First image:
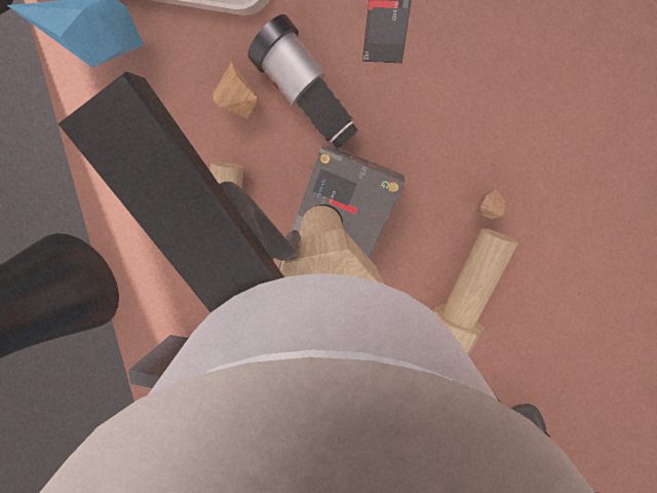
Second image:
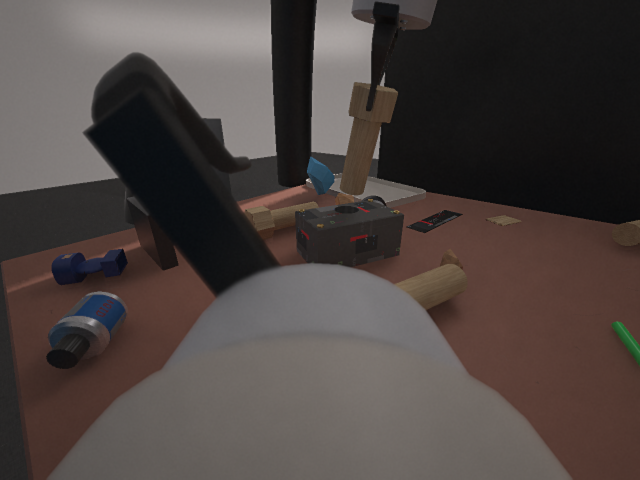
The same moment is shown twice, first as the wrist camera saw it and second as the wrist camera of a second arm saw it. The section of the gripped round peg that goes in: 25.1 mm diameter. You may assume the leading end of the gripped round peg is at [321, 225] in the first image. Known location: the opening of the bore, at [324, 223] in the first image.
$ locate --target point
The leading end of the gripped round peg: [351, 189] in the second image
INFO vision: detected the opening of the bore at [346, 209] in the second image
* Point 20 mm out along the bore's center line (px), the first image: [317, 230]
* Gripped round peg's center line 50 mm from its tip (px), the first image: [323, 255]
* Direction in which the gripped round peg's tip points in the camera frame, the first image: [-0.04, -0.34, 0.94]
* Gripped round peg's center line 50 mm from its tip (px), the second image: [363, 140]
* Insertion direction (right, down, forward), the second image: [0.01, 0.91, 0.42]
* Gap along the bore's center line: 21.3 mm
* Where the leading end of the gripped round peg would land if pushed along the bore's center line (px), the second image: [350, 209]
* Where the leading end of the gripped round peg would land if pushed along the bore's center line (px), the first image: [328, 218]
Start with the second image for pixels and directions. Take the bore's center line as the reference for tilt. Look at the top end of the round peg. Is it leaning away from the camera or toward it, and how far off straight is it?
Toward the camera, 10.2 degrees
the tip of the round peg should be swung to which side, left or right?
right
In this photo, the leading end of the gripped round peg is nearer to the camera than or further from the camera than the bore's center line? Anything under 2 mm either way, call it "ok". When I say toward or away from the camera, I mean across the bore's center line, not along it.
ok
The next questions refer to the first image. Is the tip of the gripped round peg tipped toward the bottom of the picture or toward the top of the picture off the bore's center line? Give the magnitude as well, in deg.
Up, 1.8°
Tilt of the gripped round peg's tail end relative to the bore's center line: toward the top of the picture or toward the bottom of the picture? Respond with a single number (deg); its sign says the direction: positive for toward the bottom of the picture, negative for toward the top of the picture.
1.8
